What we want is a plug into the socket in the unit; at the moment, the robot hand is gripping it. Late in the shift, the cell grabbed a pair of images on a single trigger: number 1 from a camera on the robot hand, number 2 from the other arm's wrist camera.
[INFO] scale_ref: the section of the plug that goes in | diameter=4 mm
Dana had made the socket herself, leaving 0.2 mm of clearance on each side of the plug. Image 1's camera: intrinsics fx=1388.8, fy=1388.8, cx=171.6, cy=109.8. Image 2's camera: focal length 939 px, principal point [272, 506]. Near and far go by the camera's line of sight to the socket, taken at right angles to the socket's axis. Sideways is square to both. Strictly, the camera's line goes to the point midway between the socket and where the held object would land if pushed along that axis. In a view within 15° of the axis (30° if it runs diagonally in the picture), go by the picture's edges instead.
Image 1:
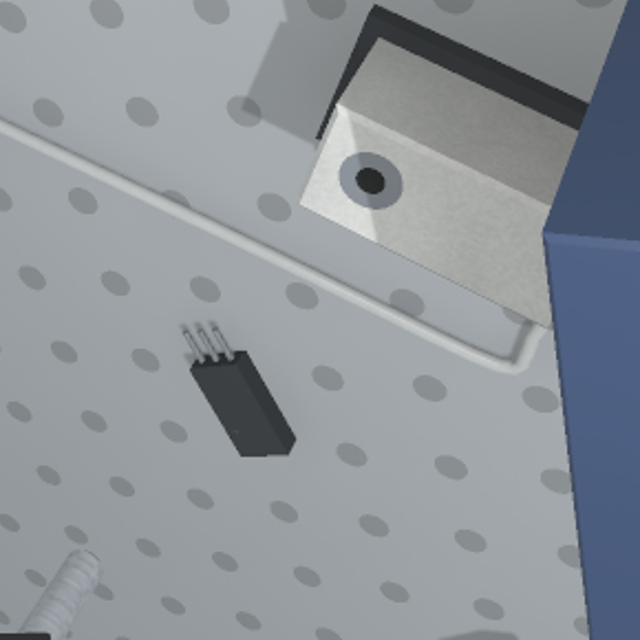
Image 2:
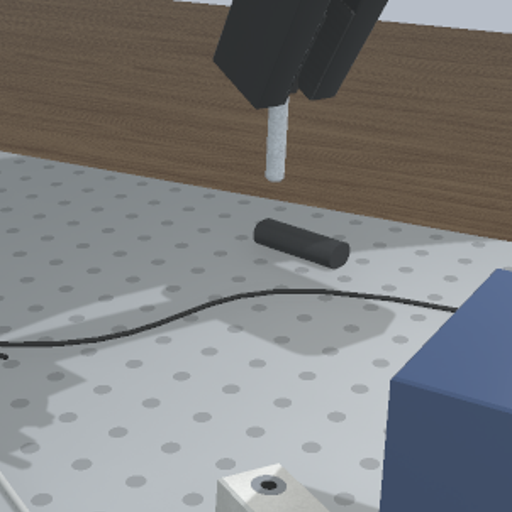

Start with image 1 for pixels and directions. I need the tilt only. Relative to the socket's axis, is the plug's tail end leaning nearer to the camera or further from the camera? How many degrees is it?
Further, 1.4°
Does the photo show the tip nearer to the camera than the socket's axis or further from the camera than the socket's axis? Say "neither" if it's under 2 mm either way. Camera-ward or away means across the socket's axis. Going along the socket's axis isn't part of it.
Further
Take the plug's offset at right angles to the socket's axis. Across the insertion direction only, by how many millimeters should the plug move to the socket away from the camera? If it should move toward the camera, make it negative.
-2.7 mm
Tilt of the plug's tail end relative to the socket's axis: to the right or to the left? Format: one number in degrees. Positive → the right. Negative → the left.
-1.4
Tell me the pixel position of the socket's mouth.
[370, 180]
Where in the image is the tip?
[88, 560]
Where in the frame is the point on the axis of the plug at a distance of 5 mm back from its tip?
[64, 598]
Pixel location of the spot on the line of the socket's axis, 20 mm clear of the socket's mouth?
[327, 260]
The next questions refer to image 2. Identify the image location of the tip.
[274, 180]
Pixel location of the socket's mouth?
[268, 485]
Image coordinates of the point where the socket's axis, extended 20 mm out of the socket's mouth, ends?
[275, 417]
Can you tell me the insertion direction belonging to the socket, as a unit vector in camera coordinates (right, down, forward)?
[-0.09, 0.82, 0.57]
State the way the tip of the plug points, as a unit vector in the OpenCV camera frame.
[-0.06, 0.82, 0.57]
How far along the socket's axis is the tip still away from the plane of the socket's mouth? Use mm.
76.0 mm
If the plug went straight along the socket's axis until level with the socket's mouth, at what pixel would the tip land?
[248, 474]
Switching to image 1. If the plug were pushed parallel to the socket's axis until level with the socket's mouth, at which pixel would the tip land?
[323, 171]
